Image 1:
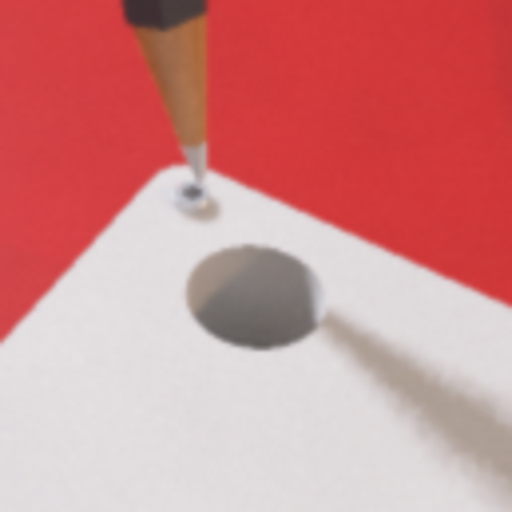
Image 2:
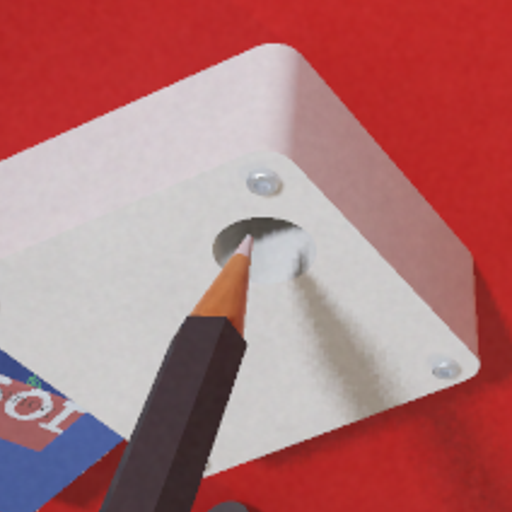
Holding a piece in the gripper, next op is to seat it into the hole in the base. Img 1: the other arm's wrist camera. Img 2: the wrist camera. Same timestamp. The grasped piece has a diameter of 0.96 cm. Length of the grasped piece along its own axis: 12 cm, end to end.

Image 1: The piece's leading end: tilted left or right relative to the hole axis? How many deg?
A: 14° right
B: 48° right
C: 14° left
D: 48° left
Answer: A
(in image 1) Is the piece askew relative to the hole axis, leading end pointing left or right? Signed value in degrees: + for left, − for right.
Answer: -14
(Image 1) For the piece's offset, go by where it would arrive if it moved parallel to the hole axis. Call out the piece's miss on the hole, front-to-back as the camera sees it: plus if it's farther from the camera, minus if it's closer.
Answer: +9.0 mm
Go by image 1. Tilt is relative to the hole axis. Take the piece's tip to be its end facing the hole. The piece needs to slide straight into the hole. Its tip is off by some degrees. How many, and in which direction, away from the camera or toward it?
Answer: 7 degrees, toward the camera.
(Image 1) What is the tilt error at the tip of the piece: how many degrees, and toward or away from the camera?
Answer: 7° toward the camera
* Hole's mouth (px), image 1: (255, 296)
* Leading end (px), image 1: (200, 181)
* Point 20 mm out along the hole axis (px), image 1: (274, 163)
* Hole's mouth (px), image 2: (264, 251)
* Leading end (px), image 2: (249, 238)
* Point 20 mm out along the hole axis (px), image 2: (254, 362)
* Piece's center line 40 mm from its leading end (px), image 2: (169, 446)
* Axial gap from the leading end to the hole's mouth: 7.5 mm
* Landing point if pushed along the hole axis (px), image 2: (253, 198)
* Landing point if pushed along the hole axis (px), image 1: (196, 228)
